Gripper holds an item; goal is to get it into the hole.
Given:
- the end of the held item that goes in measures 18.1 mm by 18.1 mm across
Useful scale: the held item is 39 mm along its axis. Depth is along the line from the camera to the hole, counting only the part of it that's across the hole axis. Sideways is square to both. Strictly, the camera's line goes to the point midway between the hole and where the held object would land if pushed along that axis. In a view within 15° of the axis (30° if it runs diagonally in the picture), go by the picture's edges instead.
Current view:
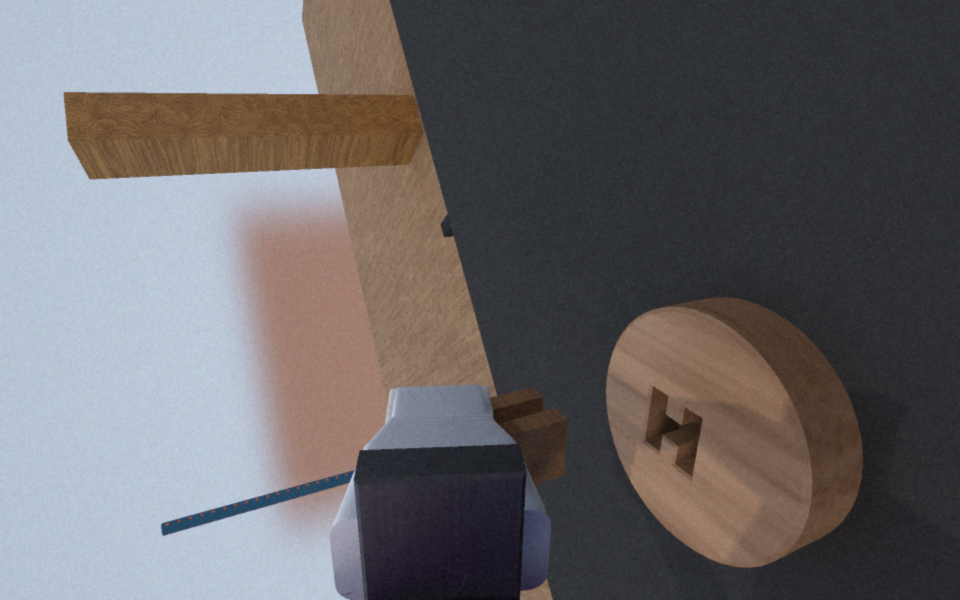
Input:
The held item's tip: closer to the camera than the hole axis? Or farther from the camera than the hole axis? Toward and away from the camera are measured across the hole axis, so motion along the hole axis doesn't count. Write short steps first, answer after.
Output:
Leading end at (547,429), hole at (669,430)
Gap along the axis ≈ 29.9 mm
Pushed straight in, it lands at (631,405)
Its miss has a component of 27.5 px farther from the camera
Scale that way ≈ 2.16 px/mm
Offset = 27.5 / 2.16 = 12.7 mm
=> Farther
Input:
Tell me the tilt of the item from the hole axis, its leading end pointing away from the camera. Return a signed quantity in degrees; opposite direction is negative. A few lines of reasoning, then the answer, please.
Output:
Leading end at (547,429)
10 mm back along its center line: (516,439)
If it were straight, that would be at (516,438)
The difference has a component of 0.2 px farther from the camera
At about 1.52 px/mm, that's 0.2 / 1.52 = 0.1 mm
Its rear end leans asin(0.1 / 10) = 1° that way, so its leading end points closer to the camera
=> -1
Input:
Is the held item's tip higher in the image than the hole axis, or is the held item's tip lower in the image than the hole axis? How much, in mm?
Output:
9.8 mm higher
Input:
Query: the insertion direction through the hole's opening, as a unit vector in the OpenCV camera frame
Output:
[0.90, -0.15, 0.41]
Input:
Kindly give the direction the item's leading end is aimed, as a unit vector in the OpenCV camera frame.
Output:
[0.90, -0.16, 0.40]
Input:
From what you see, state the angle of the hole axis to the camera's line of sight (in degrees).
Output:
51
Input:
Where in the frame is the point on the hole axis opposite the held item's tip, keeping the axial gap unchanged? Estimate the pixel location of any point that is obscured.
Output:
(581,459)
